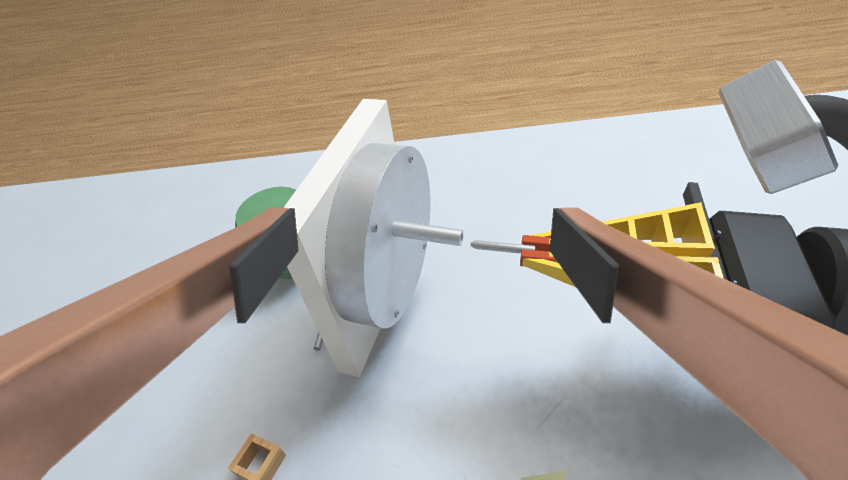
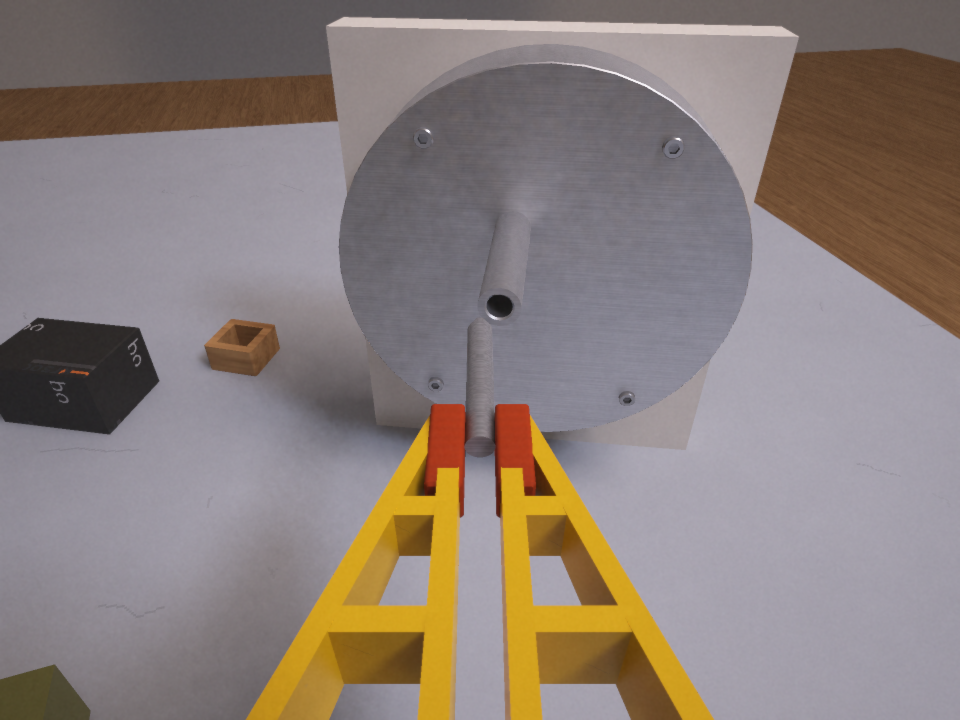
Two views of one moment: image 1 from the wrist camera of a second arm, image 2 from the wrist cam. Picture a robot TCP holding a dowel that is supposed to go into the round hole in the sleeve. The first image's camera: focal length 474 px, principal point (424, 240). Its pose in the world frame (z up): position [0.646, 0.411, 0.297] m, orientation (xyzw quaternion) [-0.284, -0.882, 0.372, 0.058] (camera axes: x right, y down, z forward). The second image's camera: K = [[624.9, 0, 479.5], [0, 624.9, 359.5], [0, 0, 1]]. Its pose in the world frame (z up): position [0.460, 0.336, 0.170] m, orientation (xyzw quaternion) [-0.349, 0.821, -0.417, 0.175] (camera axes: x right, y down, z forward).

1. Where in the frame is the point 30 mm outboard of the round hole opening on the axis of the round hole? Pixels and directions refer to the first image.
(513, 245)
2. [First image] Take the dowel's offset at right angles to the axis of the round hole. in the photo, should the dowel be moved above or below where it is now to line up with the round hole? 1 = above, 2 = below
1
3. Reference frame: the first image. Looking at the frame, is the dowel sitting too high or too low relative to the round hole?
Too low
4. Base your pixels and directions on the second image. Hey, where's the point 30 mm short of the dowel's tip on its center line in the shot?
(480, 422)
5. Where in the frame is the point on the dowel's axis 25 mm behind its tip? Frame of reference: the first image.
(514, 248)
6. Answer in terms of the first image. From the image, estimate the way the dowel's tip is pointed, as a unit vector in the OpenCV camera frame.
[-0.98, -0.10, 0.17]
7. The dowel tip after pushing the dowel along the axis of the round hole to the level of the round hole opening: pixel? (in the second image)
(483, 306)
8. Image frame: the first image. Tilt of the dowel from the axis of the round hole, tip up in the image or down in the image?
Down
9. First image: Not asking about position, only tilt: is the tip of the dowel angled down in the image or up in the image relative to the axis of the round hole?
Down
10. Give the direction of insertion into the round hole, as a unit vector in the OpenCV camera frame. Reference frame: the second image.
[0.11, -0.59, 0.80]
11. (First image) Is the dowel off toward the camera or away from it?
toward
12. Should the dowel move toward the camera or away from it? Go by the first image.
away
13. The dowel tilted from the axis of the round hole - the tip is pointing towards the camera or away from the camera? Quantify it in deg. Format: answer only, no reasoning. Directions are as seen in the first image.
Towards, 7°
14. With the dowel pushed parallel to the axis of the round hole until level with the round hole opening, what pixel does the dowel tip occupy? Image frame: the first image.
(460, 242)
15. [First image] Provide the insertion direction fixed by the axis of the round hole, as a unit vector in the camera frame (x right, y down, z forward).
[-0.95, -0.14, 0.28]
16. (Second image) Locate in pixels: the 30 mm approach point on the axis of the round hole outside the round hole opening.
(484, 393)
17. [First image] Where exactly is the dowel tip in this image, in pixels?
(470, 244)
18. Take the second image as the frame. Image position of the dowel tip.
(480, 321)
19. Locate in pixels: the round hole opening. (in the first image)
(461, 238)
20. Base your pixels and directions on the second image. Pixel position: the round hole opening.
(499, 307)
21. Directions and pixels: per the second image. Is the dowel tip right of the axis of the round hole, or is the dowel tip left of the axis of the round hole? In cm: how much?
Left, 0.35 cm
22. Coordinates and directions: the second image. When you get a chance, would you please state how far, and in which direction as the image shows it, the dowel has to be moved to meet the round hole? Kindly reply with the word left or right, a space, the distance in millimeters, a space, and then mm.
right 3.5 mm
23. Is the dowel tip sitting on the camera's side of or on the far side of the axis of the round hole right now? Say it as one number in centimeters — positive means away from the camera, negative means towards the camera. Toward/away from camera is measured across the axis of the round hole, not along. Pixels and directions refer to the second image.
0.06
